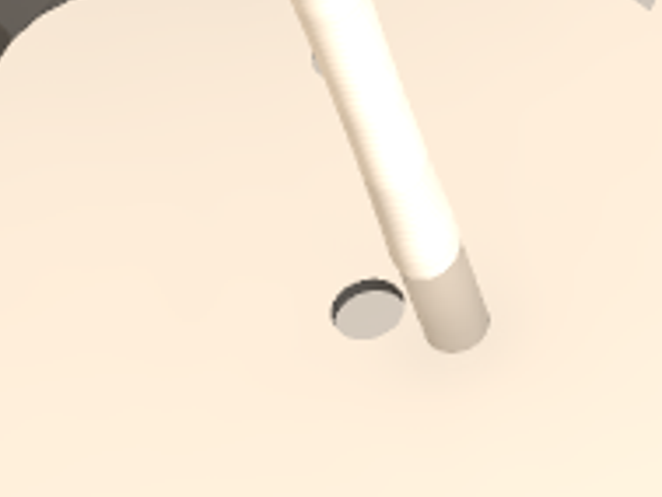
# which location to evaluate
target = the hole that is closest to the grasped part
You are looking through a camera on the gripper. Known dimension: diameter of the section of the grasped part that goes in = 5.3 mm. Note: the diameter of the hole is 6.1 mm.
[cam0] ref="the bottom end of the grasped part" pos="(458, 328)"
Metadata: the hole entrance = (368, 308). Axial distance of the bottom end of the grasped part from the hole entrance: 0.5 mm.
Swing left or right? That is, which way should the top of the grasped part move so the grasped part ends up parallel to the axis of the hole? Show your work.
Bottom at (458, 328)
30 mm back along its center line: (355, 60)
If it were straight, that would be at (401, 81)
The difference has a component of 39.3 px left
At about 14.63 px/mm, that's 39.3 / 14.63 = 2.7 mm
Its top leans asin(2.7 / 30) = 5° that way, so its bottom points right
So: right
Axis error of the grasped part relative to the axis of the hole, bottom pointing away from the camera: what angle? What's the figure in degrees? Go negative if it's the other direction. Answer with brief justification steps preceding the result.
Bottom at (458, 328)
30 mm back along its center line: (355, 60)
If it were straight, that would be at (401, 81)
The difference has a component of 34.6 px farther from the camera
At about 10.37 px/mm, that's 34.6 / 10.37 = 3.3 mm
Its top leans asin(3.3 / 30) = 6° that way, so its bottom points closer to the camera
So: -6
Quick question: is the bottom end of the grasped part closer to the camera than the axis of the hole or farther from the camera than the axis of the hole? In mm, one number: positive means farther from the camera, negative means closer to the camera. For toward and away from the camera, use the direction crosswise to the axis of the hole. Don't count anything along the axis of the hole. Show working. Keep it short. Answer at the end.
Bottom at (458, 328), hole at (368, 308)
Gap along the axis ≈ 0.5 mm
Pushed straight in, it lands at (459, 331)
Its miss has a component of 46.4 px closer to the camera
Scale that way ≈ 9.9 px/mm
Offset = 46.4 / 9.9 = 4.7 mm
So: -4.7
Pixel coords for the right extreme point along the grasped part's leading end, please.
(489, 317)
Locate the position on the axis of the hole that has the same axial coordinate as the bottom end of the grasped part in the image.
(367, 305)
